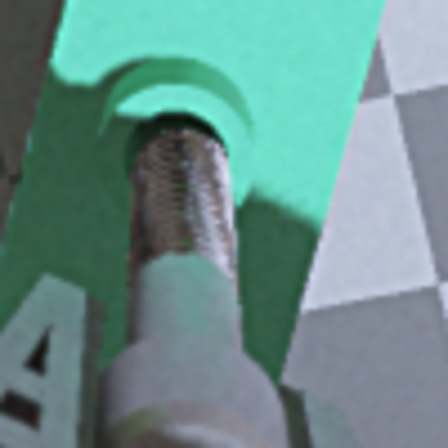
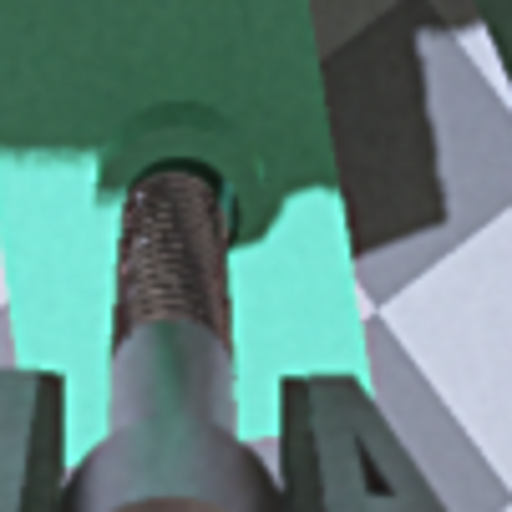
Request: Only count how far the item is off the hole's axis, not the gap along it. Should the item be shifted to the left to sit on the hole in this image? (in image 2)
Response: No

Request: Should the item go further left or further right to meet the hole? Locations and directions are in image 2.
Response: right

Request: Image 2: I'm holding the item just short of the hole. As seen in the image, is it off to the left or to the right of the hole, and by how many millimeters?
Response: To the left, 0.8 mm

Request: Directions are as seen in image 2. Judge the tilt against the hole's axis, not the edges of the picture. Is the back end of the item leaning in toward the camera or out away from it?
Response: away

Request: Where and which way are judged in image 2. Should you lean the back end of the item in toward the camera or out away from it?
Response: toward
